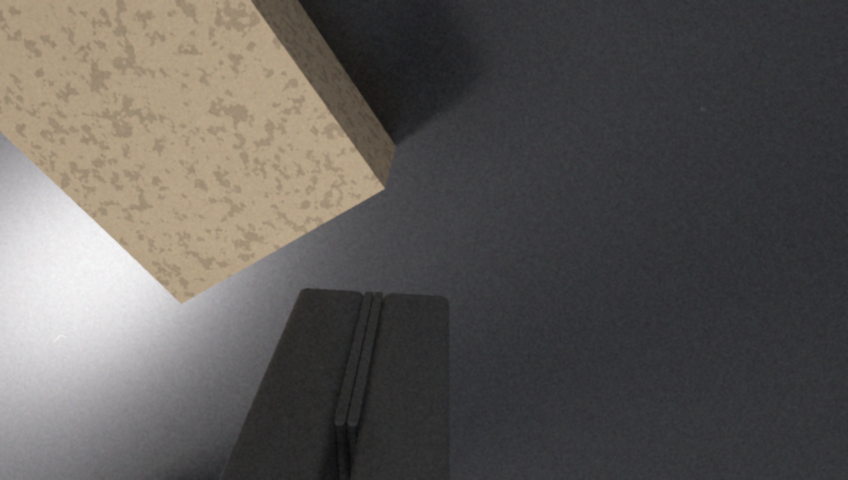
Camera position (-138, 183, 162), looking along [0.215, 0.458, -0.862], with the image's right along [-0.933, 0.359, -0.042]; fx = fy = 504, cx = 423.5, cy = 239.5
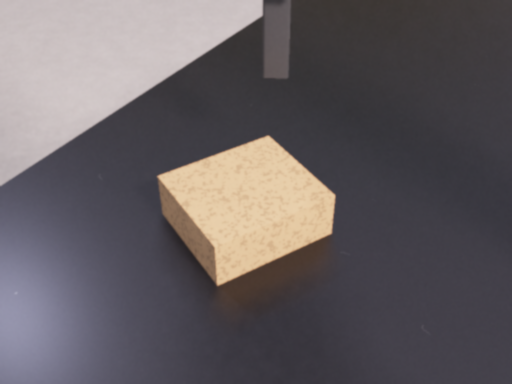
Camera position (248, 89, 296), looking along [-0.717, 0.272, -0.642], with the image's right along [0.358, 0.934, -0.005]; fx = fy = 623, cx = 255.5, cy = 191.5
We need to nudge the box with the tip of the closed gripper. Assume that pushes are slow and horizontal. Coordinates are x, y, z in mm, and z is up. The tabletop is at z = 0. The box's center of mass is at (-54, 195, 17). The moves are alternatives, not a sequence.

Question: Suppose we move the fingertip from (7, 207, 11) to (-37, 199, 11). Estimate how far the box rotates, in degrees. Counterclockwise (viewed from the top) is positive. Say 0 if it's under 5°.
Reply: 0

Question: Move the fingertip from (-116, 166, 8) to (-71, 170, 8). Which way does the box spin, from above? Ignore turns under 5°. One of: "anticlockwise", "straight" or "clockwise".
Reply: anticlockwise

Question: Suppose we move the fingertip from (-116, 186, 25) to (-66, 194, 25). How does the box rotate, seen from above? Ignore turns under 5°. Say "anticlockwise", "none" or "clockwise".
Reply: none

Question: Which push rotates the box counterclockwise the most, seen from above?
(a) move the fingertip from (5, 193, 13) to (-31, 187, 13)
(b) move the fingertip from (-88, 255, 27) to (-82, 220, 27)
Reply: (b)

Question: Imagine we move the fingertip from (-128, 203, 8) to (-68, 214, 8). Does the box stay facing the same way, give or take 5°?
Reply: No

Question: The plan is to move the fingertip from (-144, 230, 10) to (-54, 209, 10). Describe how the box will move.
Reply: It slides, and turns clockwise by about 35° (seen from above).

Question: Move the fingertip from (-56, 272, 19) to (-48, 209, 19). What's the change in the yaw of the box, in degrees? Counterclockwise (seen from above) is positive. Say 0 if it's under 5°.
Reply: -19

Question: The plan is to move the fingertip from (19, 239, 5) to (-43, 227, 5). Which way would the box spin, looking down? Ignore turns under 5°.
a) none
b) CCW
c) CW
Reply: b
